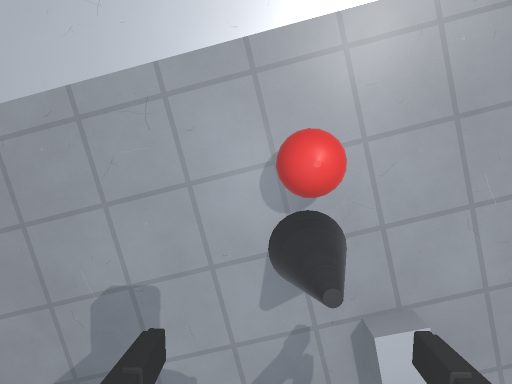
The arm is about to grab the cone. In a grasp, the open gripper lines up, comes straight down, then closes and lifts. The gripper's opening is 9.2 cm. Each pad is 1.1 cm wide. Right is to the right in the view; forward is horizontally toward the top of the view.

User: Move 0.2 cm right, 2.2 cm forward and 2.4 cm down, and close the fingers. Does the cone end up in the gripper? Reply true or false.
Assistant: false
